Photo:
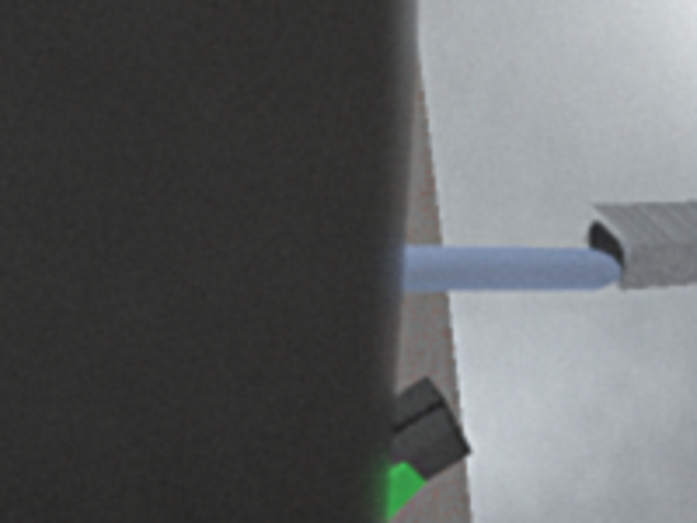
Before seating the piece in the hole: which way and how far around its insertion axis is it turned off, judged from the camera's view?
counterclockwise 12°

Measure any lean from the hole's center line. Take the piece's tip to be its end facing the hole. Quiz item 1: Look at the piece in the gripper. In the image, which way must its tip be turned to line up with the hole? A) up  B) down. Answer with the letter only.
A

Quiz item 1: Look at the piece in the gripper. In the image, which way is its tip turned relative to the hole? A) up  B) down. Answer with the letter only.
B

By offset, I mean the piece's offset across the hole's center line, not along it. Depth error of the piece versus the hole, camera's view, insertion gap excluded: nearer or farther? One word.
nearer

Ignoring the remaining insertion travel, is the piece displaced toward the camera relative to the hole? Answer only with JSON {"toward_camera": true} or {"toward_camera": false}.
{"toward_camera": true}

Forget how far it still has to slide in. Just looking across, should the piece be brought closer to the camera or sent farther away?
farther away

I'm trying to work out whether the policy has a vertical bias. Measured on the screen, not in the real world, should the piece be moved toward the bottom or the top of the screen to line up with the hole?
Top

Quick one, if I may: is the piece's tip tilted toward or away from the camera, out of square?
Toward

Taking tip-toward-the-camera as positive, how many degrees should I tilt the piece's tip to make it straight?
-9 degrees
